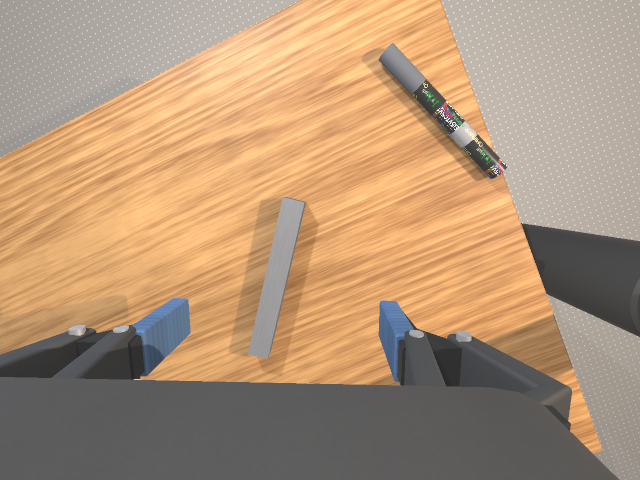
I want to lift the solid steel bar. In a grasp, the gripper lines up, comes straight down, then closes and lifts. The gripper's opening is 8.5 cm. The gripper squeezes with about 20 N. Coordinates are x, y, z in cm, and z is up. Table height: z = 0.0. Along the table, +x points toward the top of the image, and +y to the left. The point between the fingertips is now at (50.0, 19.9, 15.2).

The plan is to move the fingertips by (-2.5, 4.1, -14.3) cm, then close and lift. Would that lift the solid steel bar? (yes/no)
yes
